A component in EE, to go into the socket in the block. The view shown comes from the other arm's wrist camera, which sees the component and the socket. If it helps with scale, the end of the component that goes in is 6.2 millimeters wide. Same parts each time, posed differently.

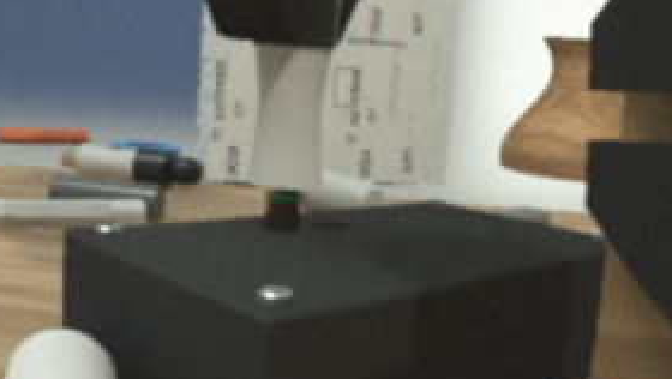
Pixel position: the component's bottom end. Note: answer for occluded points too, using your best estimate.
(281, 228)
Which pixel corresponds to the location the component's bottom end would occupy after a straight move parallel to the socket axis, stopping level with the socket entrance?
(281, 229)
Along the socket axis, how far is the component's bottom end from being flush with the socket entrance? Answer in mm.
0 mm

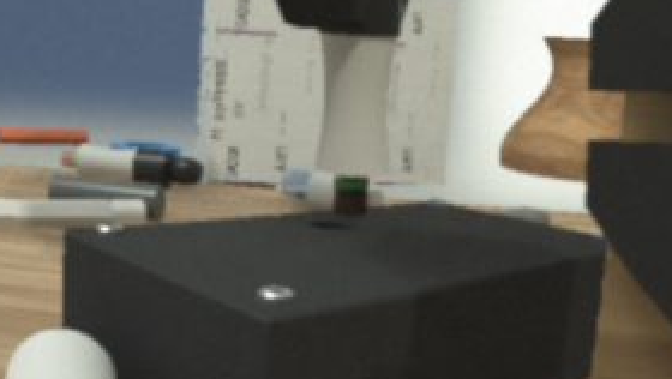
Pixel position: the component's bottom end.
(350, 213)
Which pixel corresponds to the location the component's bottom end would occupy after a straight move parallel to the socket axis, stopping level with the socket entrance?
(348, 231)
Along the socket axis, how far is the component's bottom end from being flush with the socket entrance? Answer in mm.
3 mm

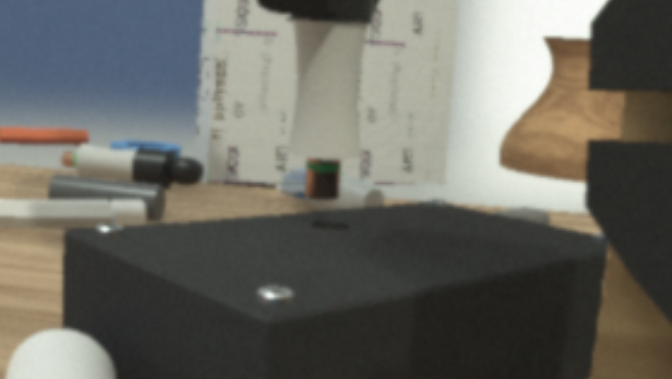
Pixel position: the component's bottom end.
(322, 196)
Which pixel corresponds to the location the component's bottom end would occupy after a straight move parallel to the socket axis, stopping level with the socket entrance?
(320, 224)
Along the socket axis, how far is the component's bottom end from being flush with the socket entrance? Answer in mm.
5 mm

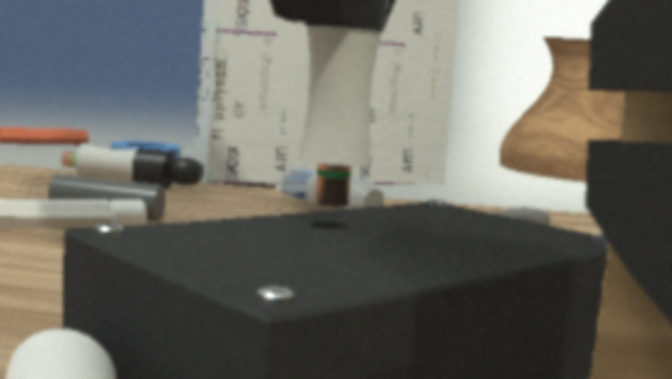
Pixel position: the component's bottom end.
(331, 204)
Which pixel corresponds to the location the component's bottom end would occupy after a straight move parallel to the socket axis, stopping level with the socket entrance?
(330, 225)
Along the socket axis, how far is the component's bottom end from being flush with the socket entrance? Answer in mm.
4 mm
